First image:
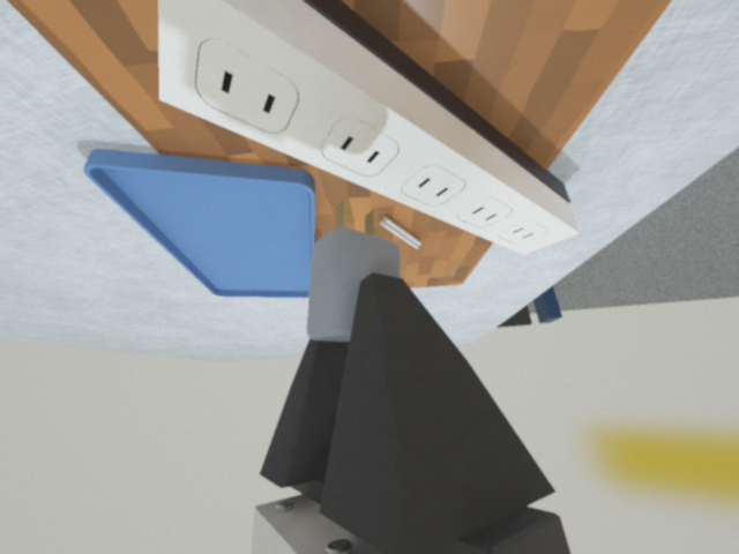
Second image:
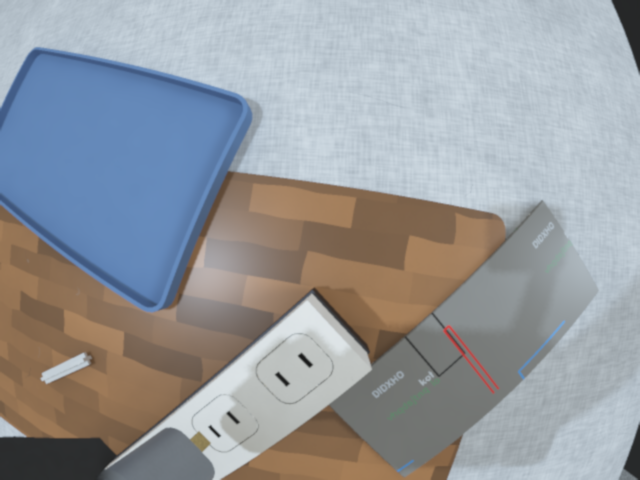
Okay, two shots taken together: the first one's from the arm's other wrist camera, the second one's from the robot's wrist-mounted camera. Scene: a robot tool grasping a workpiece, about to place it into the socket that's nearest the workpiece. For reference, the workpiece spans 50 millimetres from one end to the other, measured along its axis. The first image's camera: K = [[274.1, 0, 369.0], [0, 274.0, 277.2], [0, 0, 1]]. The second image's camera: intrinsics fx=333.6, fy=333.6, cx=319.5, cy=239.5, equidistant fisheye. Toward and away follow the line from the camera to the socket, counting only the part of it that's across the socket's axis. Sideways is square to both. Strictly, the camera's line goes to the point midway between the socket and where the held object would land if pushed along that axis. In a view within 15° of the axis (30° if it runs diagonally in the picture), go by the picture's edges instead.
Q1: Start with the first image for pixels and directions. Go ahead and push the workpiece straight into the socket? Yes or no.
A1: No. Tilt the workpiece's back end 3 degrees right and 4 degrees to the near side, pivoting on its leading end. Twist it 3 degrees clockwise, as seen from its back end. Shift the workpiece 2 mm right and 4 mm to the near side. Then push it straight in.
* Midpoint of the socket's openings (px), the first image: [360, 150]
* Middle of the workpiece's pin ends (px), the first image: [356, 207]
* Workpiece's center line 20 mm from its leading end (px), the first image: [356, 255]
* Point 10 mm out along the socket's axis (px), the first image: [361, 169]
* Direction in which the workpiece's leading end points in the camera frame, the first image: [0.00, -0.96, 0.30]
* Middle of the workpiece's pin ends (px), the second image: [194, 445]
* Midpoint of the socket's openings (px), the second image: [223, 424]
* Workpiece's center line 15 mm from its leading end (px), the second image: [175, 463]
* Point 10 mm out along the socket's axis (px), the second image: [216, 435]
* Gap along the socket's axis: 25 mm
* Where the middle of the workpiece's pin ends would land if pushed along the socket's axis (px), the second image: [216, 417]
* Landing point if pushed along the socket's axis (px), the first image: [355, 158]
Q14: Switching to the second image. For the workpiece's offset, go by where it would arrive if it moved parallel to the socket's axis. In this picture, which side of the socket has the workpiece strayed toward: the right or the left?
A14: It has strayed toward the left.
